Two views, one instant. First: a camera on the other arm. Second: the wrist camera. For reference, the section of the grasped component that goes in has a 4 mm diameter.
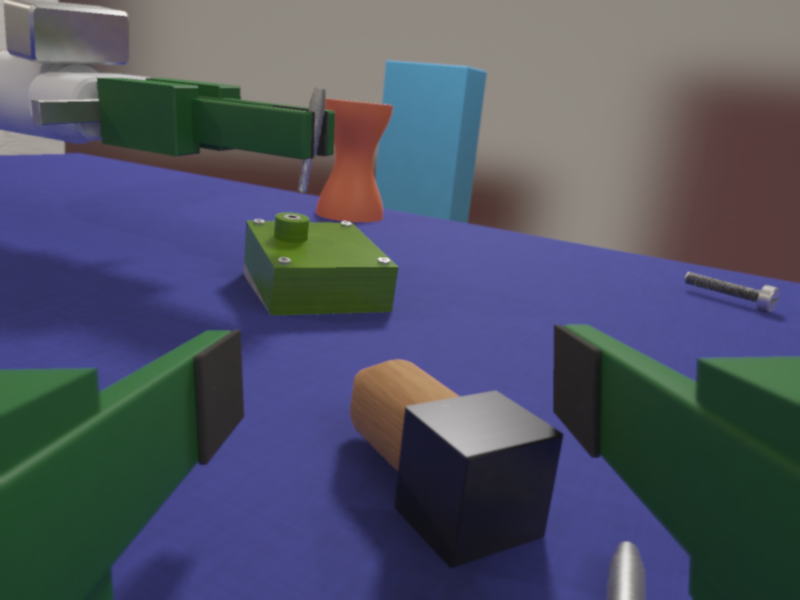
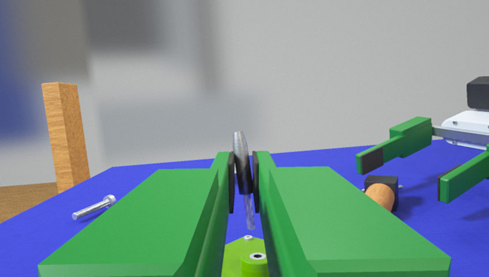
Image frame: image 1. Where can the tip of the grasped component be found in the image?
(302, 191)
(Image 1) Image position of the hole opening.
(292, 216)
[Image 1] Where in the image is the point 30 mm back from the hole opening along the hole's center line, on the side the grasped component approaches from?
(297, 155)
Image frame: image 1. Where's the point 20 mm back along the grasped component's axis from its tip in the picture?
(309, 150)
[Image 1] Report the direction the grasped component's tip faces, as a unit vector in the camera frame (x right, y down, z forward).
[-0.21, 0.94, 0.28]
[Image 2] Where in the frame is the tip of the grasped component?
(251, 228)
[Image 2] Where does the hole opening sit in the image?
(257, 256)
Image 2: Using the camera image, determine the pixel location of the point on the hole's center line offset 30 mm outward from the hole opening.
(256, 195)
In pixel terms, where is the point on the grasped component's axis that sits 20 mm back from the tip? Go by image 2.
(246, 189)
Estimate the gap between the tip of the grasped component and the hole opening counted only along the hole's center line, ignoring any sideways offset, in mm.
12.6
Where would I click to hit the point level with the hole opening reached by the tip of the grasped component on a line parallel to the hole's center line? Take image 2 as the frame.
(252, 254)
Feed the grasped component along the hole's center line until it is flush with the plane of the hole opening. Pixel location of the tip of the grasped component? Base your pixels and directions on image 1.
(299, 217)
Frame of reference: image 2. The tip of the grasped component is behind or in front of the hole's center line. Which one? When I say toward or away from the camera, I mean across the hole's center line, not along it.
Behind
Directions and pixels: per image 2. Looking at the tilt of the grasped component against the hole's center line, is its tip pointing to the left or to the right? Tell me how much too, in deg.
7° right
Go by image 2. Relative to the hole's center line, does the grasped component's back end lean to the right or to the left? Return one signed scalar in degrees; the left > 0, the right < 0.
7
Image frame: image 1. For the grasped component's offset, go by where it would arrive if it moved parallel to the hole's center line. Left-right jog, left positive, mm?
3.6 mm
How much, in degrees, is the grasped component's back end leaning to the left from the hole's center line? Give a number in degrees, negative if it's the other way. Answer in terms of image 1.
-5
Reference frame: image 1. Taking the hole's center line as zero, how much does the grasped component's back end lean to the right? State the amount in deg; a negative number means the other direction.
5
